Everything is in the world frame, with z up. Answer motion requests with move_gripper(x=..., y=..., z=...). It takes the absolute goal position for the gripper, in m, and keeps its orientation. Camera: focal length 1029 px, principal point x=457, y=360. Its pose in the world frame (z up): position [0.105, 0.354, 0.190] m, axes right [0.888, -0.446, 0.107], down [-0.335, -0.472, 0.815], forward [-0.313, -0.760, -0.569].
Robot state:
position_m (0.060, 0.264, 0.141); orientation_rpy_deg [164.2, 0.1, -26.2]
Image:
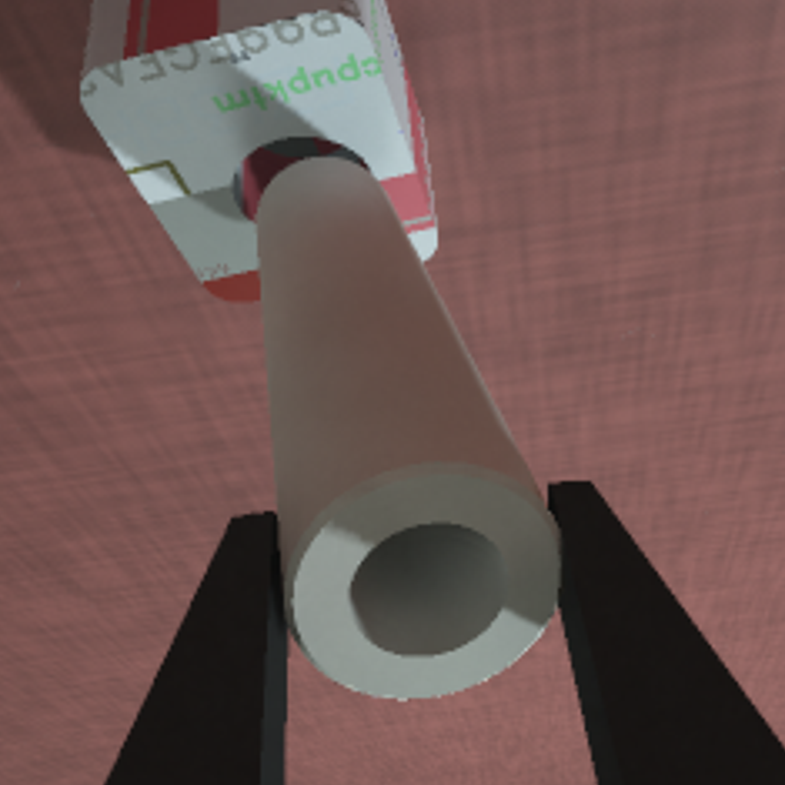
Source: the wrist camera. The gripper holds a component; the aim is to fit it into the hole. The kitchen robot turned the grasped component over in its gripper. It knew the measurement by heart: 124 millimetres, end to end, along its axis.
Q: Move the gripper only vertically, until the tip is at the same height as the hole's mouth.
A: move_gripper(x=0.060, y=0.264, z=0.134)

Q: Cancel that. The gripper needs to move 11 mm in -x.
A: move_gripper(x=0.049, y=0.264, z=0.141)
